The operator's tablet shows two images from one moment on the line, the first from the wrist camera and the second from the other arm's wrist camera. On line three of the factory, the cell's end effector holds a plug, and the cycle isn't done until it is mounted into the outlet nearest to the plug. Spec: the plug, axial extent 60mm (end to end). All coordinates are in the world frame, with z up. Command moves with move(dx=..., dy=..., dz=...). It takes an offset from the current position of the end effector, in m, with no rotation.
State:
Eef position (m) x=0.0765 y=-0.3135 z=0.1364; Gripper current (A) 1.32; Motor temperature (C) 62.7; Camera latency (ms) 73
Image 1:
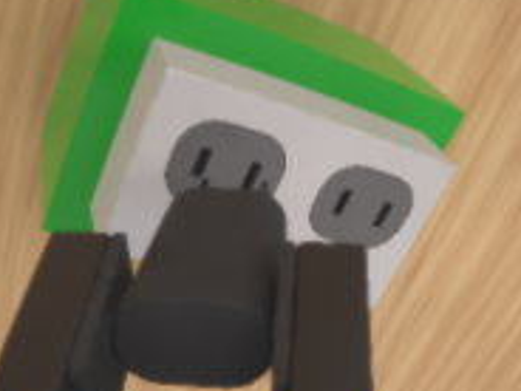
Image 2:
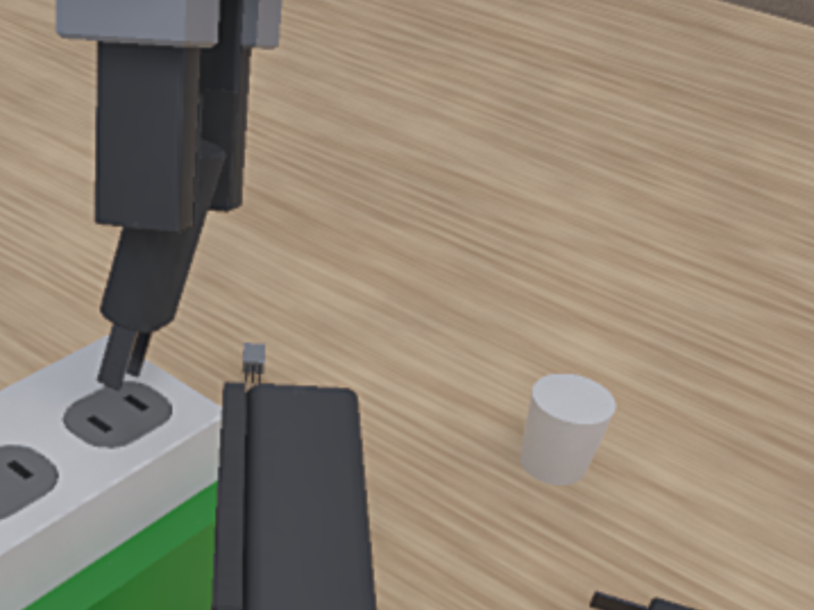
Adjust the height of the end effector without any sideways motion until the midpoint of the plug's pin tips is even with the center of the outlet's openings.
move(dx=0.0000, dy=0.0000, dz=-0.0105)

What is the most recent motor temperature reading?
62.7 C
